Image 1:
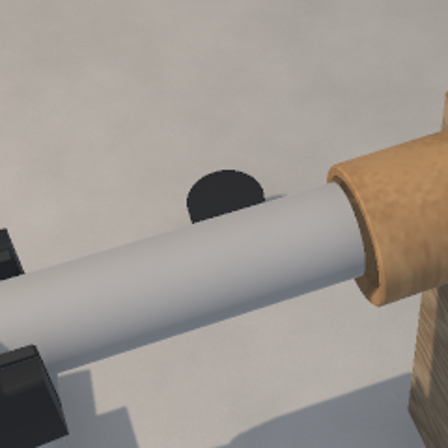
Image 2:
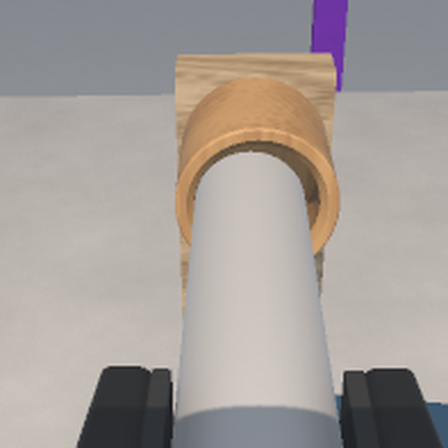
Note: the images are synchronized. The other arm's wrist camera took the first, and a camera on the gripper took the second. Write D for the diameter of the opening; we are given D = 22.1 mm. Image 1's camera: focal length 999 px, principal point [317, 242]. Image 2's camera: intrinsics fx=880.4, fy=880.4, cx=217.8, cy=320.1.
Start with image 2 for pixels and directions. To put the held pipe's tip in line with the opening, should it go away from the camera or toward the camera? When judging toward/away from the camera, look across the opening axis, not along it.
Away
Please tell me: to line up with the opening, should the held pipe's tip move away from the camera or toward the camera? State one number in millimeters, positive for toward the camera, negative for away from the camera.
-1.3
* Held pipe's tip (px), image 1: [346, 229]
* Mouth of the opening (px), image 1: [353, 236]
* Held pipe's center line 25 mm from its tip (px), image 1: [223, 267]
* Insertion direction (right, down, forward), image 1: [0.93, -0.31, 0.20]
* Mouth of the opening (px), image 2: [257, 207]
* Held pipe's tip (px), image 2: [249, 203]
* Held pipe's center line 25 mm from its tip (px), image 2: [251, 275]
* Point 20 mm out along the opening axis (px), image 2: [260, 265]
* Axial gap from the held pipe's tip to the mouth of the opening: 1.0 mm
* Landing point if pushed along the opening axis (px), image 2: [249, 201]
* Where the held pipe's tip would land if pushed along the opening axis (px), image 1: [351, 227]
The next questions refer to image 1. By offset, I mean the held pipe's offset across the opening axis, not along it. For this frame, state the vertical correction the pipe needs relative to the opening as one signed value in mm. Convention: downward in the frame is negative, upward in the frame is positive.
-1.8 mm
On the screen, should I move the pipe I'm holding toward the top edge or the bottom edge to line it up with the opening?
bottom
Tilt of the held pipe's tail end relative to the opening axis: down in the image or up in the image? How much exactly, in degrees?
Up, 1°
